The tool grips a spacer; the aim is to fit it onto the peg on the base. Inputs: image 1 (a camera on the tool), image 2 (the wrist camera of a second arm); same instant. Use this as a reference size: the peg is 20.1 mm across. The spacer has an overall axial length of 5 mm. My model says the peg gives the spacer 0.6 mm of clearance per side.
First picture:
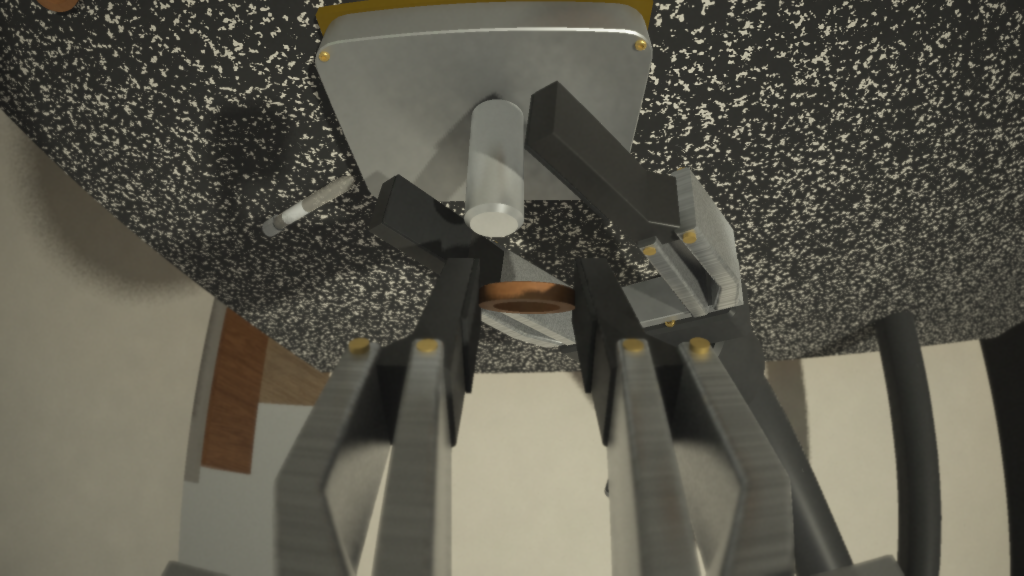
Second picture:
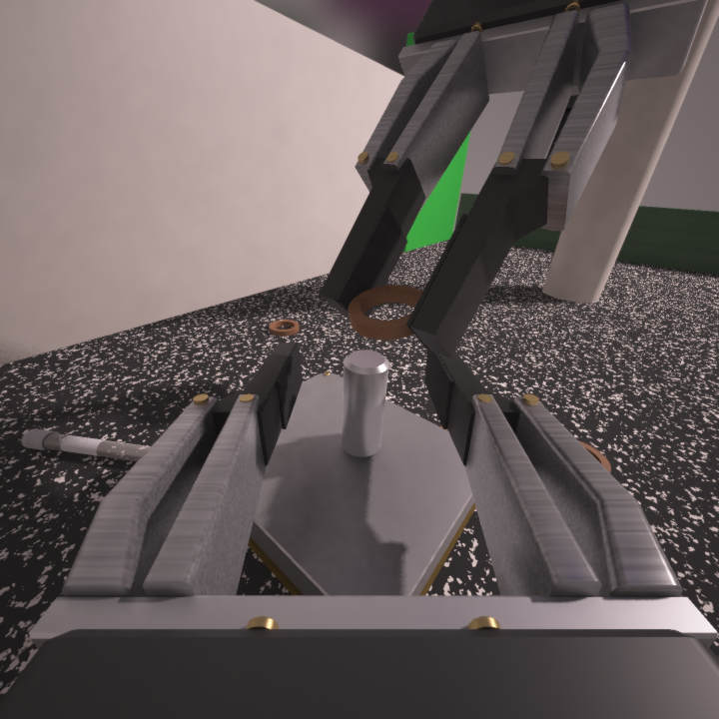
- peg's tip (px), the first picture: [493, 225]
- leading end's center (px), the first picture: [527, 290]
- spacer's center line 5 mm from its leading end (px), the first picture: [526, 306]
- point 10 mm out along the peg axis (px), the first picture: [493, 251]
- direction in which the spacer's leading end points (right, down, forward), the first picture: [0.03, -0.98, 0.19]
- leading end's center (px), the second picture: [389, 316]
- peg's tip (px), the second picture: [366, 358]
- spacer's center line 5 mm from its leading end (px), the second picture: [388, 305]
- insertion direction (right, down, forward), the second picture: [-0.05, 0.87, 0.50]
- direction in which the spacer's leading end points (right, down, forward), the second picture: [0.13, 0.77, 0.63]
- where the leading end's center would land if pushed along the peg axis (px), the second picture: [384, 369]
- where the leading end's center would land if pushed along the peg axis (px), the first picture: [526, 227]

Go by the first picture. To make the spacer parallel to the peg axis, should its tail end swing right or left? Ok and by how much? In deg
right, 1.1°

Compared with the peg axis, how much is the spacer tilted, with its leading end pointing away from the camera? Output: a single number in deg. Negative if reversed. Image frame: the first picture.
-13.9

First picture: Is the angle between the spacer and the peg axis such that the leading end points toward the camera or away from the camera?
toward

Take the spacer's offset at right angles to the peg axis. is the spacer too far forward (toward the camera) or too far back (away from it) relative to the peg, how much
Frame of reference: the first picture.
too far back, 1 mm

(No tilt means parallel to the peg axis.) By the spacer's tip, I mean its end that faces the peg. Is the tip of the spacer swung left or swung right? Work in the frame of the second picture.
It's swung right.

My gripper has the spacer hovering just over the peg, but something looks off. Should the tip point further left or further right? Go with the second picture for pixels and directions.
Further left.

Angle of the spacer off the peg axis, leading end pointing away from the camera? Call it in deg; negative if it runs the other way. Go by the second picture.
10.5
